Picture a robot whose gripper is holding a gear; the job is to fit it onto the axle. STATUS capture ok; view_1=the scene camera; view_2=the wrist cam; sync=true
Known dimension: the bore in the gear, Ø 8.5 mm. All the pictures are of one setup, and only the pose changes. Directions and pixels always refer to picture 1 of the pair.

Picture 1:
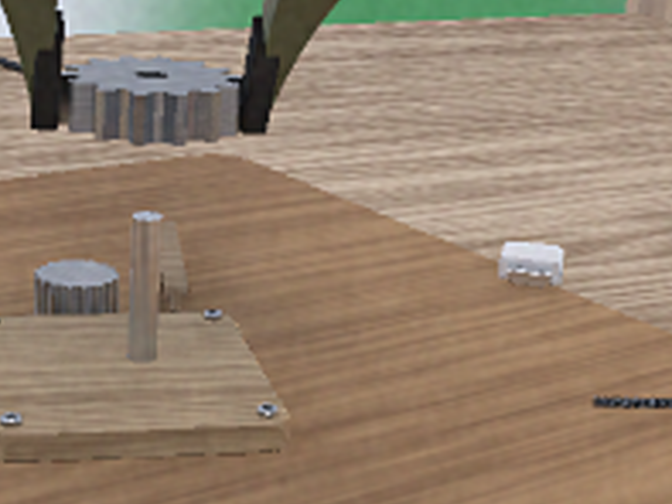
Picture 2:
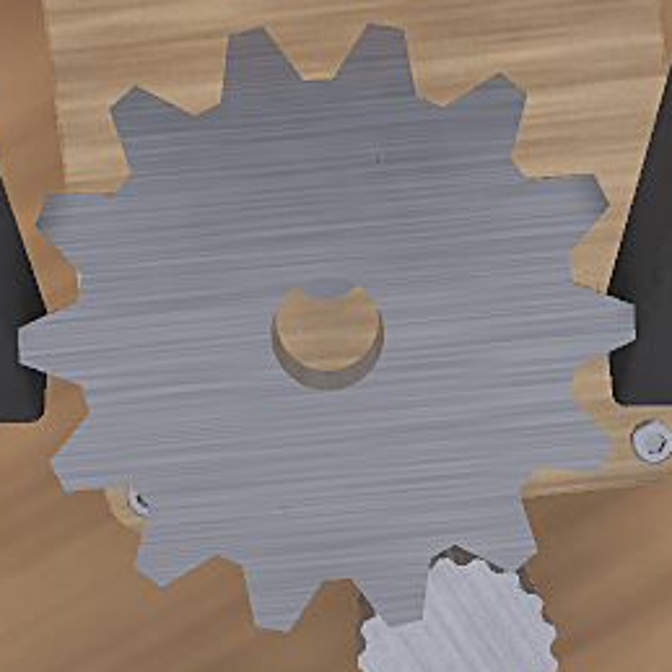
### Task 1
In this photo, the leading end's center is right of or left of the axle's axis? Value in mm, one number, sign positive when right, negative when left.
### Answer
0
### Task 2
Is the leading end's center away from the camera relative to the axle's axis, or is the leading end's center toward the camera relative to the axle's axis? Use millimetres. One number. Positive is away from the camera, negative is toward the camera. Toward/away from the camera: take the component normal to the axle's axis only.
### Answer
4
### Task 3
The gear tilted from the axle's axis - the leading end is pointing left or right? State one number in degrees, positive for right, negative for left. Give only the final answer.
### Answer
0
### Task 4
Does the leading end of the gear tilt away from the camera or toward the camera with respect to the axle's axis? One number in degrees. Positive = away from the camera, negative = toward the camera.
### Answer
0
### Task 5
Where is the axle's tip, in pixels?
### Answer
(147, 216)
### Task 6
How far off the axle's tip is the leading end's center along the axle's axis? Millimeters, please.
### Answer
23 mm

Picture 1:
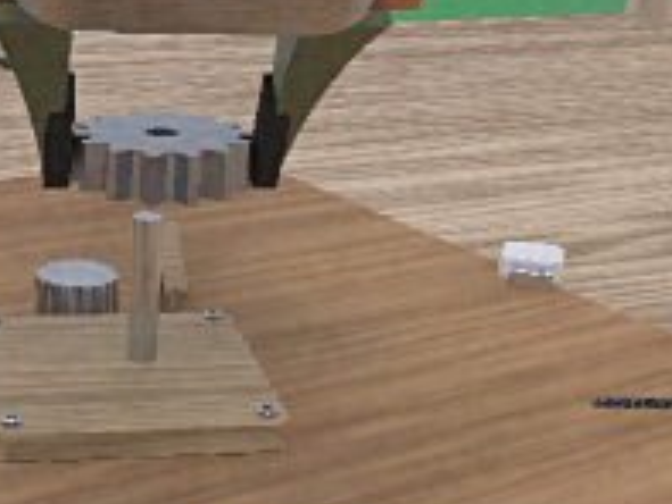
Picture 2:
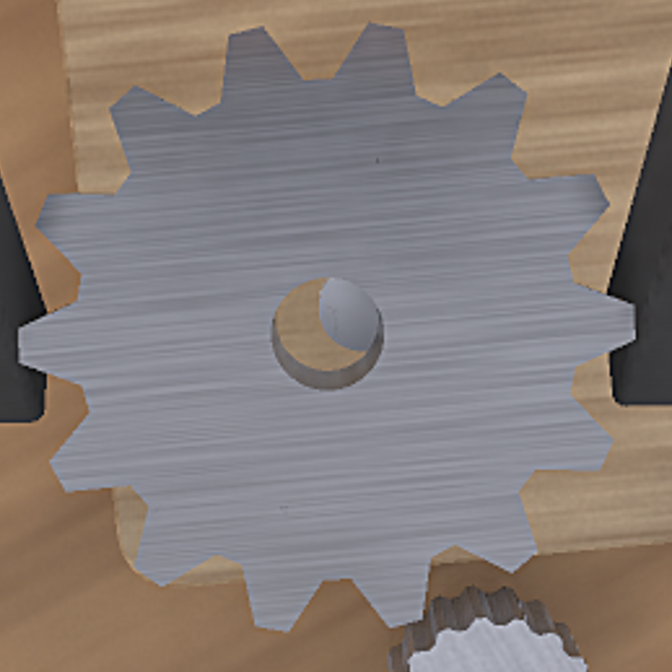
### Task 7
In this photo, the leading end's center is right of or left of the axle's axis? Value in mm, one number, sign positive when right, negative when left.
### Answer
3
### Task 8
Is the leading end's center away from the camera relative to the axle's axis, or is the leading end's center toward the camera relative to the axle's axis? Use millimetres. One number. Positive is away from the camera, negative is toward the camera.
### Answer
0
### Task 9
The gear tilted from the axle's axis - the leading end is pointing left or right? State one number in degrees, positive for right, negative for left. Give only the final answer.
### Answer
1
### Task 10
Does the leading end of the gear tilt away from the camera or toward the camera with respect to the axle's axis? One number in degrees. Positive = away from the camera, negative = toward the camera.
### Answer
0
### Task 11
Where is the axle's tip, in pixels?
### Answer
(147, 216)
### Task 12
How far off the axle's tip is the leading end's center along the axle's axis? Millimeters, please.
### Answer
10 mm
